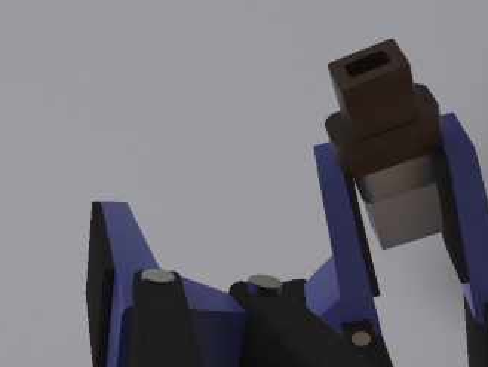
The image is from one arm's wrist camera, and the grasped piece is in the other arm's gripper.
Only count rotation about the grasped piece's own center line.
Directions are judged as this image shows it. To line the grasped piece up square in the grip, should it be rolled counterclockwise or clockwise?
clockwise
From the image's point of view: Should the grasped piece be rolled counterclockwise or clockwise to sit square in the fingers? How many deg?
clockwise, 8 degrees
